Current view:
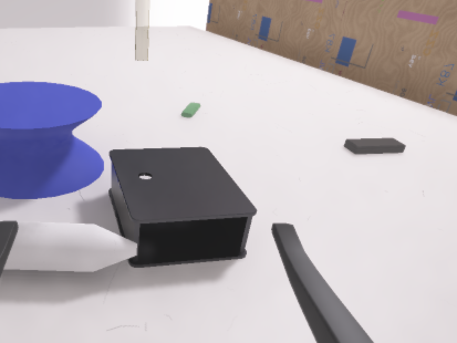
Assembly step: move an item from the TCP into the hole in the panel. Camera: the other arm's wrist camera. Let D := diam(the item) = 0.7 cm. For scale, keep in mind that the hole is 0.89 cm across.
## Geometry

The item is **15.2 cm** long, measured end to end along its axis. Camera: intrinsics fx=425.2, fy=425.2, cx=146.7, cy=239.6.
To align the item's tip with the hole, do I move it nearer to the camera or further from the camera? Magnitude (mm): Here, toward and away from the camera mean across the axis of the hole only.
4.5 mm further

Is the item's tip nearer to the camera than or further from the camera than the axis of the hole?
nearer

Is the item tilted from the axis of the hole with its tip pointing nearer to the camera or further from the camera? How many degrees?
9° nearer

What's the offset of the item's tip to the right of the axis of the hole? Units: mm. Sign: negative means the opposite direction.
-5.9

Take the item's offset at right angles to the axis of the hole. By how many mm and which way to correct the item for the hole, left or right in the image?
5.9 mm right
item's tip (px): (141, 60)
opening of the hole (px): (145, 175)
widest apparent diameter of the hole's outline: 14 px
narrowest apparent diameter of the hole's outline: 6 px
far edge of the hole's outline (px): (145, 172)
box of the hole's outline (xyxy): [138, 172, 152, 179]
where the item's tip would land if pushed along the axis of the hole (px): (135, 178)
